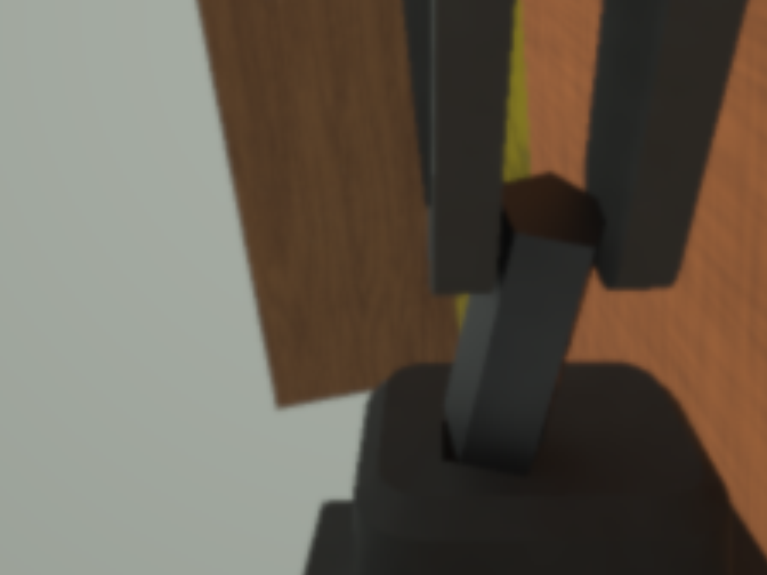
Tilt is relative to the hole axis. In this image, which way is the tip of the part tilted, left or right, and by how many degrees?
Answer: Left, 11 degrees

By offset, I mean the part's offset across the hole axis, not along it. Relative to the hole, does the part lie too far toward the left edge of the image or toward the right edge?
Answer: It lies too far toward the right edge.

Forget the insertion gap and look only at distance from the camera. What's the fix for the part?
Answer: Move it away from the camera.

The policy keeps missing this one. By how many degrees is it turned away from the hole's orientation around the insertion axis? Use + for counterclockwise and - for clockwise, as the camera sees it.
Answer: 13°

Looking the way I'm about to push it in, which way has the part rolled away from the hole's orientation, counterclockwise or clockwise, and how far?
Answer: Counterclockwise, 13°.

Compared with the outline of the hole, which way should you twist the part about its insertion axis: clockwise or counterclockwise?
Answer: Twist it clockwise.

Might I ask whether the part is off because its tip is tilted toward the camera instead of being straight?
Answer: No

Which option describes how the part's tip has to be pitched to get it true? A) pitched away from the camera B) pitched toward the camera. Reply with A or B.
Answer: B
